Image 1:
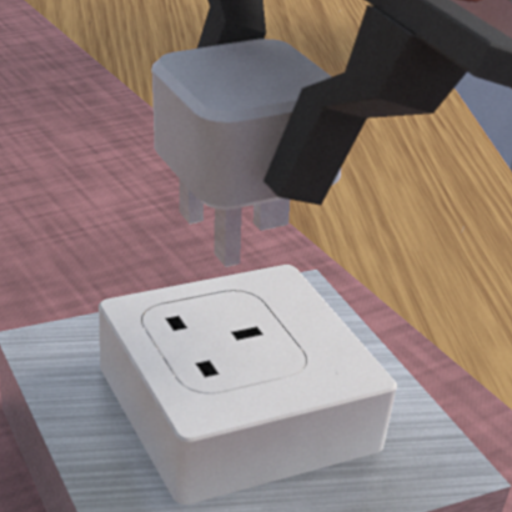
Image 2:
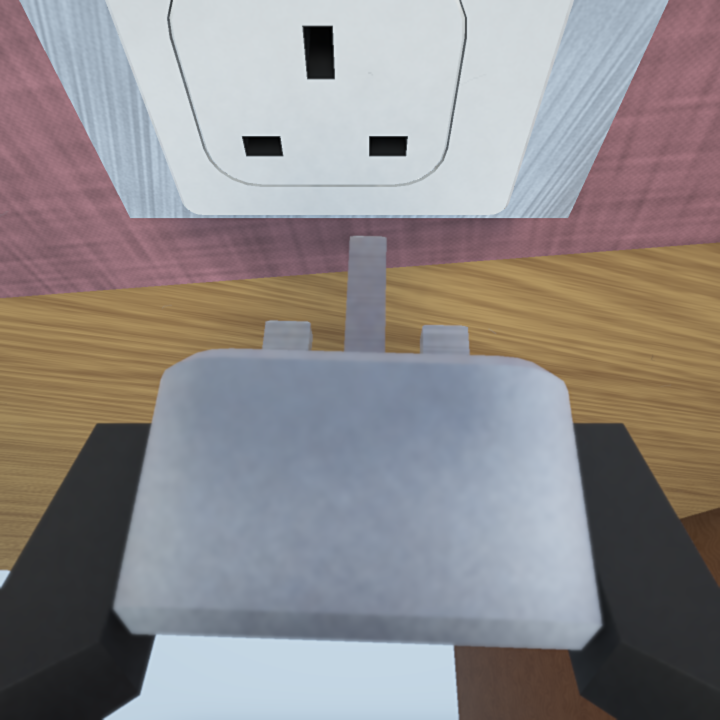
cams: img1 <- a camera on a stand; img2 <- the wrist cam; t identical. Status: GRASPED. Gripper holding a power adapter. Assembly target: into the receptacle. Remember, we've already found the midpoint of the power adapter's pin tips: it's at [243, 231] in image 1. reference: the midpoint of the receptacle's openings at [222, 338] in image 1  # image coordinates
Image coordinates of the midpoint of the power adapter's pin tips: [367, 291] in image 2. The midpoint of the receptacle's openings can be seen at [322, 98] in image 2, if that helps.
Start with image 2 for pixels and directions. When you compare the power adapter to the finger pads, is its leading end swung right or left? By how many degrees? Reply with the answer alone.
Right, 2°

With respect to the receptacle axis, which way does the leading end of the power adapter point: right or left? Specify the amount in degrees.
Right, 2°

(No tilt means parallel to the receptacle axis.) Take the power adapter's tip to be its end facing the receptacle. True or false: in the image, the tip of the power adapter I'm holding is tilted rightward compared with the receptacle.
True

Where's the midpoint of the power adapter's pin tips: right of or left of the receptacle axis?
Right

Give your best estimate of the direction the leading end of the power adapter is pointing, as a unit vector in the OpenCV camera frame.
[0.03, -0.89, 0.45]

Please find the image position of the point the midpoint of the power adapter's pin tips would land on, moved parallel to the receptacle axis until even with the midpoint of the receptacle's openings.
[365, 98]

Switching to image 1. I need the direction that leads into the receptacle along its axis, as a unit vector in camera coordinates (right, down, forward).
[-0.07, 0.75, 0.66]

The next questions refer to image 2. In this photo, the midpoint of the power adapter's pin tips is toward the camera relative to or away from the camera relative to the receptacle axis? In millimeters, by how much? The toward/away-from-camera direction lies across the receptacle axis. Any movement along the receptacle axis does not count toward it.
Toward, 0.4 mm

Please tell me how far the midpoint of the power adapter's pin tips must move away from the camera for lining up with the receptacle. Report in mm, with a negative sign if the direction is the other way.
0.4

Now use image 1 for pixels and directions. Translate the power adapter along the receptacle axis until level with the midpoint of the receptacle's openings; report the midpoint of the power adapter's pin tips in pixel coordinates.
[233, 352]

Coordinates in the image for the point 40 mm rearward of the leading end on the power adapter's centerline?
[248, 73]

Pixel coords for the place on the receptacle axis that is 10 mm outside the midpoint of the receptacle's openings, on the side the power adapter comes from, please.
[225, 308]

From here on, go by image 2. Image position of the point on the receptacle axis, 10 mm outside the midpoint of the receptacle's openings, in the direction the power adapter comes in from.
[320, 141]

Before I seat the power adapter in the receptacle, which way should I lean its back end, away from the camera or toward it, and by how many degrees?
Toward the camera, by 2 degrees.

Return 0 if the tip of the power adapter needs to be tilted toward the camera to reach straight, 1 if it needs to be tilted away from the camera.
1

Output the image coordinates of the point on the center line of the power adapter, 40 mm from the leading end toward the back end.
[356, 639]

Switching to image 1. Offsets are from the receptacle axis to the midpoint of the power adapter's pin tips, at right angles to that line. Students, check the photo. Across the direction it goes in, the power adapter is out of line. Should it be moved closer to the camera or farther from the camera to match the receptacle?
Farther

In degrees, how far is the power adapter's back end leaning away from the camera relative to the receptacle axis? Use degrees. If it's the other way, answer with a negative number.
1
